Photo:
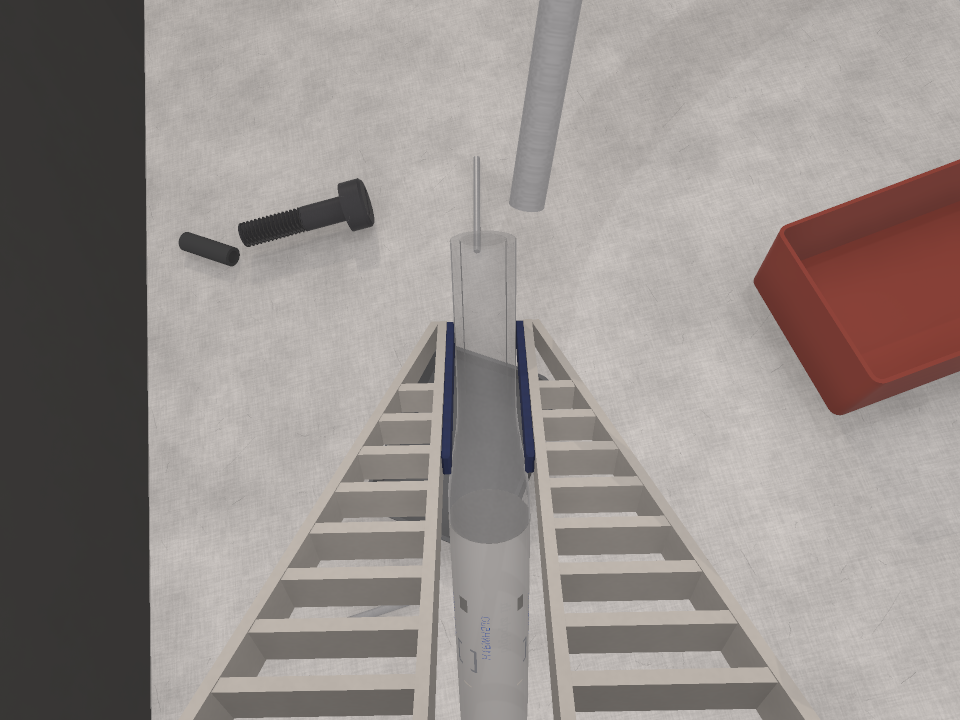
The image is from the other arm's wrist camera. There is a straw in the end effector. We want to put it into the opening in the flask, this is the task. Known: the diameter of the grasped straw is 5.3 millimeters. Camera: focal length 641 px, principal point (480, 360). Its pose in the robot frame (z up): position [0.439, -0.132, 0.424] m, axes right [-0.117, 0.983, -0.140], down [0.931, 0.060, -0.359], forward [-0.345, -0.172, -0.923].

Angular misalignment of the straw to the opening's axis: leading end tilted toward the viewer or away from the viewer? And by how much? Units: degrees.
away, 8°
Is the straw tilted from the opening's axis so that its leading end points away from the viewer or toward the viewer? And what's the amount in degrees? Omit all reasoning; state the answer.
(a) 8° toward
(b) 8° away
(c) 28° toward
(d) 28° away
b
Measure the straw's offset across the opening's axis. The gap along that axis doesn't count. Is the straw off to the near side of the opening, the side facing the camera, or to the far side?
near
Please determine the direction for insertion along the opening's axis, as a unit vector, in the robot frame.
[0.67, 0.00, -0.74]
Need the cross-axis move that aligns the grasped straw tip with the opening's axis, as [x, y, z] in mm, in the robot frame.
[-8.4, -8.8, -7.6]
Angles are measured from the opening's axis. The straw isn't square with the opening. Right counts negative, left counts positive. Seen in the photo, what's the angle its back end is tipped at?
-8°
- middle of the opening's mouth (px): (483, 239)
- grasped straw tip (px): (526, 204)
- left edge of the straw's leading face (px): (508, 202)
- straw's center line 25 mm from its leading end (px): (558, 16)
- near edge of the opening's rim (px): (482, 246)
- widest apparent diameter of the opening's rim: 47 px
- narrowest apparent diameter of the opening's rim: 13 px
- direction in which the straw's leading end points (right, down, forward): [-0.12, 0.81, 0.57]
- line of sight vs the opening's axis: 74°
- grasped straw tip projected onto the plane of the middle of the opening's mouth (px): (526, 261)
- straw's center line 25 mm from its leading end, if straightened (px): (528, 13)
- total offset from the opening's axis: 14.4 mm
